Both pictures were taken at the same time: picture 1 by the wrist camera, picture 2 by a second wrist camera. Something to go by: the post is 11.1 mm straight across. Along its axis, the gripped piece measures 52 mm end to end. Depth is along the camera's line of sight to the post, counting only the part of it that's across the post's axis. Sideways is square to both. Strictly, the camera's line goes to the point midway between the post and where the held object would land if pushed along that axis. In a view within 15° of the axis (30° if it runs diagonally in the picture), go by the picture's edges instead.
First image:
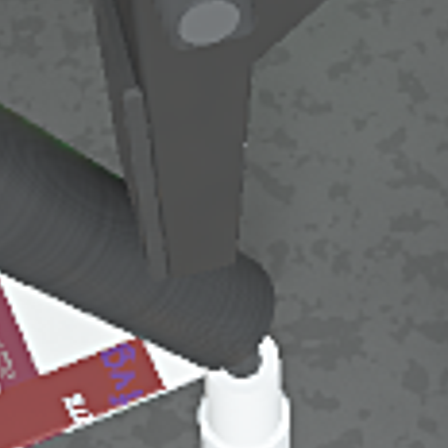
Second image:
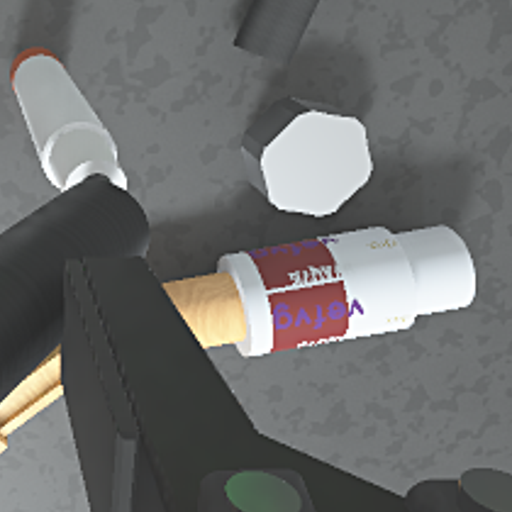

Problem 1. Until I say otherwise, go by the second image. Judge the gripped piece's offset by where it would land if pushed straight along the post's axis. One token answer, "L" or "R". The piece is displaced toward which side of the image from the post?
L
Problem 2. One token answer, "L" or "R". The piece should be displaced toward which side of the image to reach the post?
R
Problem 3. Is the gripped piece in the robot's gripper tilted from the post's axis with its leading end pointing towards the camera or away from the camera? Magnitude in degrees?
away, 17 degrees
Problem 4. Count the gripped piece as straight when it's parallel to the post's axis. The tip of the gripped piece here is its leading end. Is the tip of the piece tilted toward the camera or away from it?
away
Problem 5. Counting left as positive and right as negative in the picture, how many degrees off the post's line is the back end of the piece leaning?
28°
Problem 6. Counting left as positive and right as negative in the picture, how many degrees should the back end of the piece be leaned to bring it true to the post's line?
-28°
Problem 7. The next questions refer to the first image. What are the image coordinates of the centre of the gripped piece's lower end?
(225, 313)
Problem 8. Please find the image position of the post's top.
(239, 320)
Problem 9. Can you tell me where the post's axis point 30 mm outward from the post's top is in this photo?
(233, 183)
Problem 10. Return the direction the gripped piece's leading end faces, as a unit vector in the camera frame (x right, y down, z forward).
[0.56, 0.17, 0.81]
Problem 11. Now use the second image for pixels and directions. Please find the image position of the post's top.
(108, 214)
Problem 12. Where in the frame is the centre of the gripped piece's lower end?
(100, 228)
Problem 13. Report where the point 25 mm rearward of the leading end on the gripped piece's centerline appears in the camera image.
(20, 294)
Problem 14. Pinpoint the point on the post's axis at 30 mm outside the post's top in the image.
(158, 309)
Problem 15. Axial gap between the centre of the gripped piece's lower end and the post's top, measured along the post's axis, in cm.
0.39 cm
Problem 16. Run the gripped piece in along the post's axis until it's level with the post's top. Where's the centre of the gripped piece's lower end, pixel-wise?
(96, 218)
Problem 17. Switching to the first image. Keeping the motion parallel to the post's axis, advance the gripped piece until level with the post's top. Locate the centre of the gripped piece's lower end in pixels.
(226, 328)
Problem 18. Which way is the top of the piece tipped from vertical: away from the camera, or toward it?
toward
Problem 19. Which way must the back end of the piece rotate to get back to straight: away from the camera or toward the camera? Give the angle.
Away from the camera, 6°
